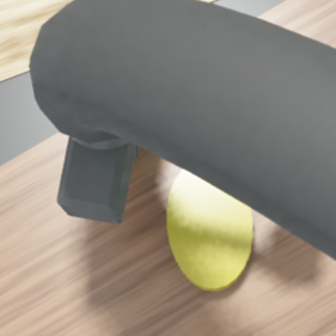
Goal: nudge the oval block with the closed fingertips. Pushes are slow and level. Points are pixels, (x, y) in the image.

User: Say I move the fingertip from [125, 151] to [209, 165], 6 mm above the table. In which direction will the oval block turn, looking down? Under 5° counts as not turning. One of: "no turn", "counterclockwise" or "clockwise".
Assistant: clockwise
